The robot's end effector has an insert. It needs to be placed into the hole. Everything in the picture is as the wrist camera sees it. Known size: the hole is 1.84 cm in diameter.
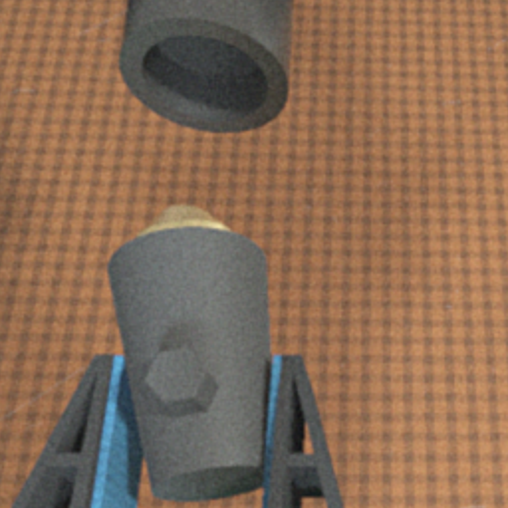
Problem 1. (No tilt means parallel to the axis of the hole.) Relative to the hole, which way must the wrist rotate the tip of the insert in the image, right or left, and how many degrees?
Right, 10.9 degrees

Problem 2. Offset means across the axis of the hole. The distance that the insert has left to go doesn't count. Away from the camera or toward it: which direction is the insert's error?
Away from the camera.

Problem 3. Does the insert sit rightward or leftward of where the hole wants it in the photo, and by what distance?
Leftward, 1 mm

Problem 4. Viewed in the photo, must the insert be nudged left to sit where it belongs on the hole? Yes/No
No

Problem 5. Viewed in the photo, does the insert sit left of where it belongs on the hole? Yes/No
Yes
